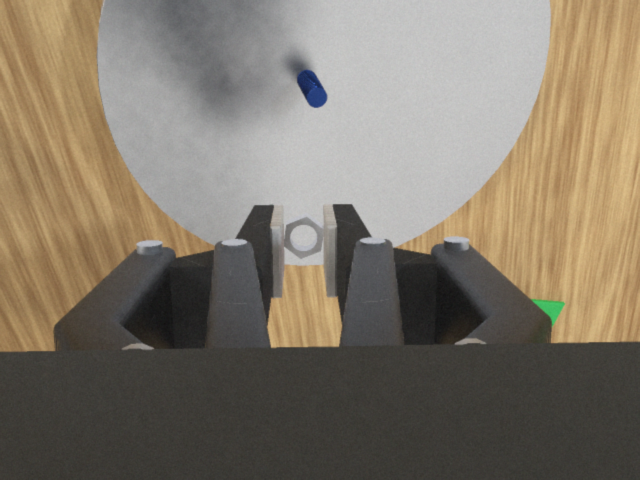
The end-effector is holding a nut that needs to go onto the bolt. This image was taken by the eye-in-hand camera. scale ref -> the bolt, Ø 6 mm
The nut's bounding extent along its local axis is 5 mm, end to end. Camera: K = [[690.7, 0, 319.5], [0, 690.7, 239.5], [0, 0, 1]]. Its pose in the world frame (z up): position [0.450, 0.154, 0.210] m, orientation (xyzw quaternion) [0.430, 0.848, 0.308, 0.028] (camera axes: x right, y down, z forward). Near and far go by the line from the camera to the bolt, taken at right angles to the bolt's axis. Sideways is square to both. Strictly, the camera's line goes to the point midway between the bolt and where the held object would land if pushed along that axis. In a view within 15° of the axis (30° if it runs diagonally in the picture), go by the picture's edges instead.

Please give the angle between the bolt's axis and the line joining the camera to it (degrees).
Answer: 25.5 degrees

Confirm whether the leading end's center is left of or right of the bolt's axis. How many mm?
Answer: Left, 18.0 mm

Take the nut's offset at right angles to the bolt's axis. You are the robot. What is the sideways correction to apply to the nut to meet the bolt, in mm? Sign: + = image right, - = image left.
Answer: +18.0 mm

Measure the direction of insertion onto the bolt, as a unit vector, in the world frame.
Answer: [0.00, 0.00, -1.00]

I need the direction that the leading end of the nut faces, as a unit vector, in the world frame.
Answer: [0.15, 0.36, -0.92]

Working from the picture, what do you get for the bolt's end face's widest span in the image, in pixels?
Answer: 21 px

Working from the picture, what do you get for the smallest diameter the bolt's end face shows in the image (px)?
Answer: 19 px

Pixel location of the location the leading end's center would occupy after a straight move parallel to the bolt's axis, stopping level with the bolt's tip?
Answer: (284, 181)

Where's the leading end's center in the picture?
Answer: (303, 233)

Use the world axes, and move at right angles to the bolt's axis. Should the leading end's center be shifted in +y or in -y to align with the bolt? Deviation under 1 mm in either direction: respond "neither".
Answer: -y

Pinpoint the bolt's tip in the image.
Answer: (317, 98)

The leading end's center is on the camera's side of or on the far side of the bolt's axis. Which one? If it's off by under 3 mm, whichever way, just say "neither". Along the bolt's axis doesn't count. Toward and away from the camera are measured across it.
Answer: Far side

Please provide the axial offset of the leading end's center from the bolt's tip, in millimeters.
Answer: 28.1 mm

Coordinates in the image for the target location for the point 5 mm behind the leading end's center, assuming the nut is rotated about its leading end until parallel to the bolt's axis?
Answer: (307, 243)

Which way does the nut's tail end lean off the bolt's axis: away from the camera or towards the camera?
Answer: Towards

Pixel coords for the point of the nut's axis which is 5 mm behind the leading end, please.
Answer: (303, 237)

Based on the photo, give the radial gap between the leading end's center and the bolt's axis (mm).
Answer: 26.5 mm
